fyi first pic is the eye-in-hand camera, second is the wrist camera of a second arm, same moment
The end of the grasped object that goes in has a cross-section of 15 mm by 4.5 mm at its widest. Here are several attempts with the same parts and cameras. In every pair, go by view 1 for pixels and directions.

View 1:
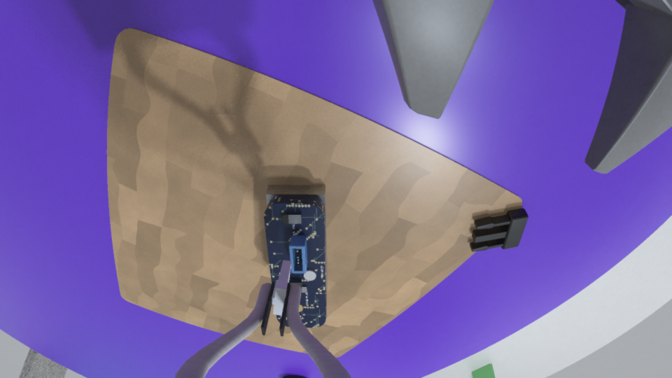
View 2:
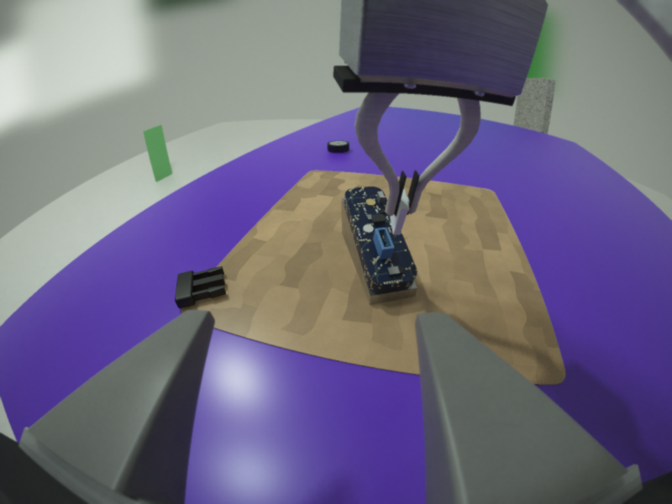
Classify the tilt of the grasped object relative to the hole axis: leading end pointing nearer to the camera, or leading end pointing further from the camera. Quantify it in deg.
further, 3.1 deg
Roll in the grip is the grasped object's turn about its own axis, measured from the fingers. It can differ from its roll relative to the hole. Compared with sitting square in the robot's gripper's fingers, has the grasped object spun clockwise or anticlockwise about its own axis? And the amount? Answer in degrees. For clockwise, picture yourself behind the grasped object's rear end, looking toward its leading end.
clockwise, 9.5 deg
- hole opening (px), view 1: [297, 260]
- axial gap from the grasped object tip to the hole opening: 11.2 mm

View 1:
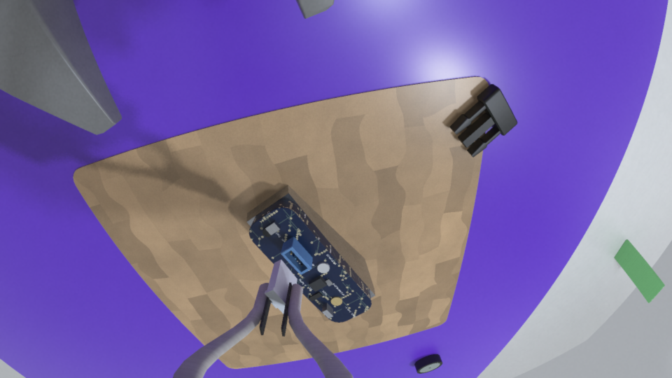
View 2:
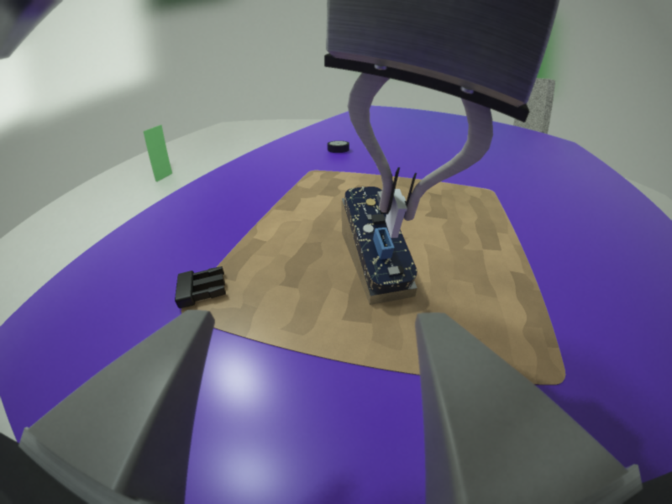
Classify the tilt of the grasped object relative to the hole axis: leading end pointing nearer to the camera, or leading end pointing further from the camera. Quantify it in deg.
0.0 deg
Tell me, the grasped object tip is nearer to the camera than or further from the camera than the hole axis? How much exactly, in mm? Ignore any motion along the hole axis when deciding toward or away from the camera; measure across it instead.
nearer, 4.5 mm
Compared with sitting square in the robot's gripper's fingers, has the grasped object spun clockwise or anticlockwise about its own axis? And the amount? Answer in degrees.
anticlockwise, 30.9 deg
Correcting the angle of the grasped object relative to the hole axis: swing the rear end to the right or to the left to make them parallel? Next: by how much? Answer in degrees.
0.0 deg
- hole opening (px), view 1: [296, 261]
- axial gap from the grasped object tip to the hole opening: 16.3 mm
